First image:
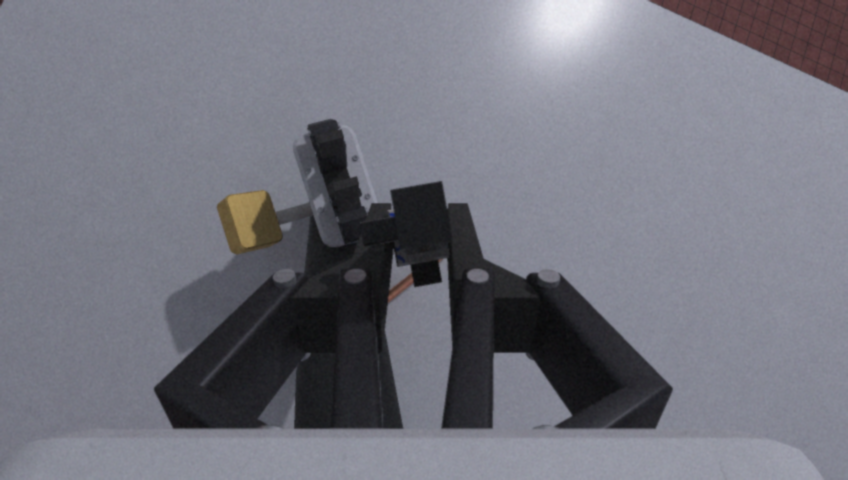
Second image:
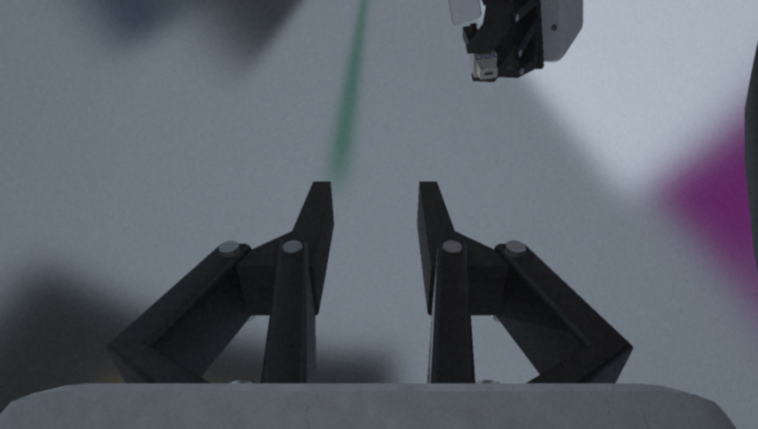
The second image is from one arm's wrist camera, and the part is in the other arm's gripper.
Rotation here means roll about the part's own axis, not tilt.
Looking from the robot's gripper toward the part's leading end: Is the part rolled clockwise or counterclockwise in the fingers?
Counterclockwise

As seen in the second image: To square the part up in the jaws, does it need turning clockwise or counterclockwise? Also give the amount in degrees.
10° counterclockwise

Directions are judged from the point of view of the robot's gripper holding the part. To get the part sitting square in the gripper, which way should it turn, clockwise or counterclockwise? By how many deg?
10° clockwise
